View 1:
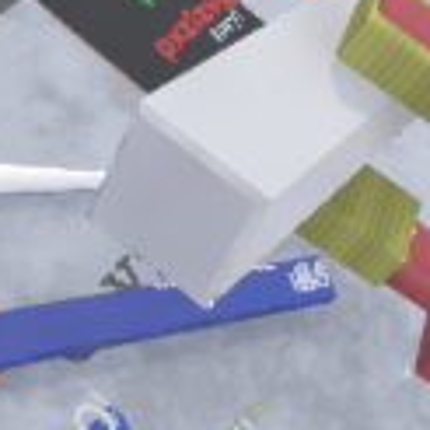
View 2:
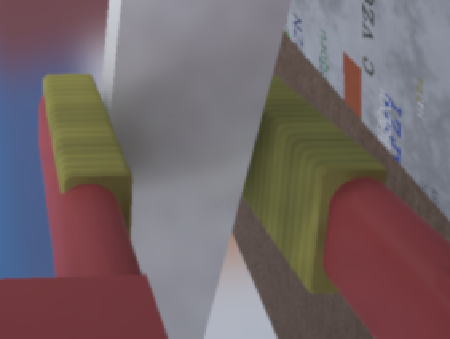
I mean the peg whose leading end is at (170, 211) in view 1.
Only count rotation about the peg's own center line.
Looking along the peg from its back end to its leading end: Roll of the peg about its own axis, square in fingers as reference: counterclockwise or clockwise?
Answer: Clockwise
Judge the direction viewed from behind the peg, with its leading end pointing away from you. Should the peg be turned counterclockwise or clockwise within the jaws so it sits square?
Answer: Counterclockwise
